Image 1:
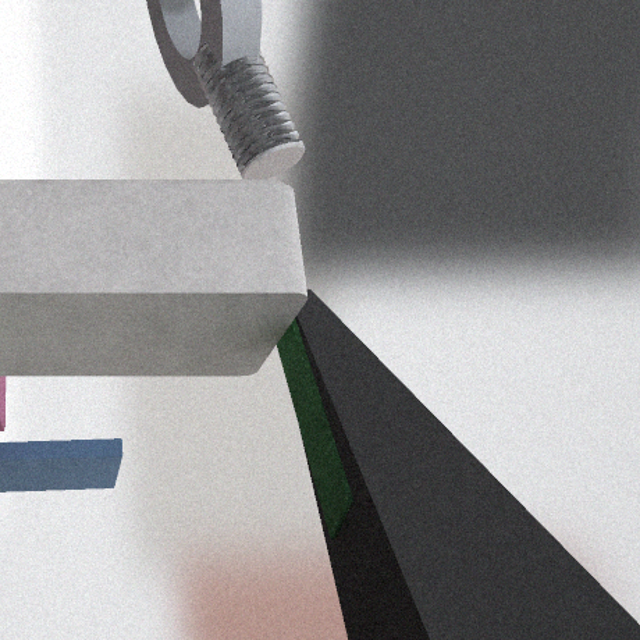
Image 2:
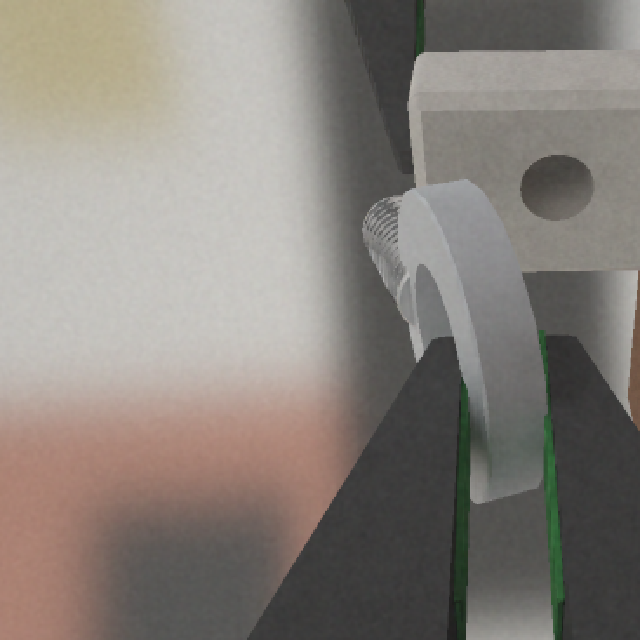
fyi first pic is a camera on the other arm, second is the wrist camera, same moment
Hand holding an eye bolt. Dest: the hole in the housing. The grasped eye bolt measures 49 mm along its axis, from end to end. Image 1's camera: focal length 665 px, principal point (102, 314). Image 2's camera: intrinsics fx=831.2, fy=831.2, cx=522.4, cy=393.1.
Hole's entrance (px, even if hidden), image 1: (116, 230)
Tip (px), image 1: (273, 164)
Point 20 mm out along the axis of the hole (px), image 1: (115, 114)
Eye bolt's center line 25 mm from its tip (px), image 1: (210, 26)
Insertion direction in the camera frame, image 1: [0.00, 0.92, -0.39]
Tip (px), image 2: (397, 227)
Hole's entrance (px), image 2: (557, 188)
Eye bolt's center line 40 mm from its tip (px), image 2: (489, 385)
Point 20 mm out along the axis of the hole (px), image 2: (566, 266)
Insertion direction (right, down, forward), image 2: [-0.03, -0.69, 0.73]
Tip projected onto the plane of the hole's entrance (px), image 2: (403, 188)
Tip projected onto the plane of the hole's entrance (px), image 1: (281, 229)
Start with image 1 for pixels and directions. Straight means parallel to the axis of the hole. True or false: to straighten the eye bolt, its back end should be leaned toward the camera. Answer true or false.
false
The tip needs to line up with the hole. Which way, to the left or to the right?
Left
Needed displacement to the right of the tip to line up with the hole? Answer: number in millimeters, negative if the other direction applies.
-22
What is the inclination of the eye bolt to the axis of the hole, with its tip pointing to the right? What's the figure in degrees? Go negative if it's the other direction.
17
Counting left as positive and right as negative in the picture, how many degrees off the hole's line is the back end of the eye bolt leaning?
17°
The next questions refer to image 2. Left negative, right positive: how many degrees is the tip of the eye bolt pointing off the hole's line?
-18°
